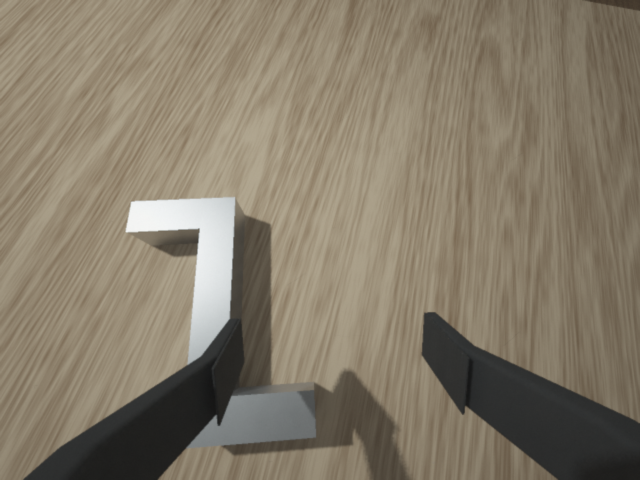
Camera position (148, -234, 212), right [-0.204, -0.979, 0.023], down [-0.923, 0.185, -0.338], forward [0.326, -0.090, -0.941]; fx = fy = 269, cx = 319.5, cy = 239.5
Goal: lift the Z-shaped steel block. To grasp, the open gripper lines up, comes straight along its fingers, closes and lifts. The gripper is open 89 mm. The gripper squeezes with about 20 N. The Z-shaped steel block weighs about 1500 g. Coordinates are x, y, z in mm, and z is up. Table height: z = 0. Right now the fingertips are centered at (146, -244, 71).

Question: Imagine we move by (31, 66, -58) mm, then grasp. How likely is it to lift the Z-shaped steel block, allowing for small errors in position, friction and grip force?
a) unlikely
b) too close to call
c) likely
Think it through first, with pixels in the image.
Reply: Open fingertips: (164, 314) and (290, 309)
Their height above the table: 13 mm
Way in: clear.
The fingers overlap it by 27 mm from their tips.
Width at the pads: 23 mm
Once gripped, the pads press on it head-on.
Weight: about 1500 g
Center of mass: (219, 306)
The pads can hold that.
Answer: c
